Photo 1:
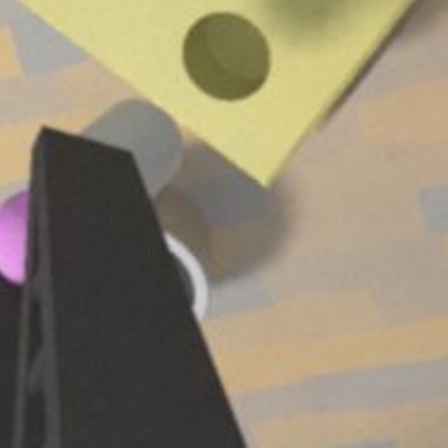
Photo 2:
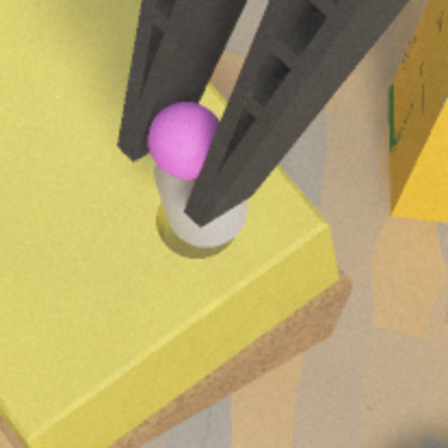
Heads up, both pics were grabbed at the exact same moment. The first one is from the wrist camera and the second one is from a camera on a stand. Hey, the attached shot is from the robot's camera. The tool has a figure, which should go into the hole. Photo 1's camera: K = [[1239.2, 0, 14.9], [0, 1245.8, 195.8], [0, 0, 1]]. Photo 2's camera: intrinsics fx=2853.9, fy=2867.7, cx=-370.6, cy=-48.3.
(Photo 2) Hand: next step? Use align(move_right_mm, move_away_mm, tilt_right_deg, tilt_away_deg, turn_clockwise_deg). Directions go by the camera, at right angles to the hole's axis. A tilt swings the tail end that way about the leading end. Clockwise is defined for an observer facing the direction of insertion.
align(-1.8, 6.5, 0, 0, 0)
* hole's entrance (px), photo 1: (225, 57)
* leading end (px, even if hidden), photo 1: (141, 141)
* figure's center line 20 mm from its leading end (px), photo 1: (76, 201)
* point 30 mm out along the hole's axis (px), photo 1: (145, 130)
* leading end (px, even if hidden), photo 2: (206, 209)
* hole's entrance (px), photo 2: (197, 219)
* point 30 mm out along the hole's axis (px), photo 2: (178, 155)
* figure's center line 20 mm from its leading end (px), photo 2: (194, 165)
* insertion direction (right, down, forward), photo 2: [0.27, 0.40, 0.87]
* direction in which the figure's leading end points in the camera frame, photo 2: [0.27, 0.40, 0.87]
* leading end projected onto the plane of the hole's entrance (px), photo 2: (219, 253)
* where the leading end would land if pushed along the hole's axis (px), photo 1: (197, 89)
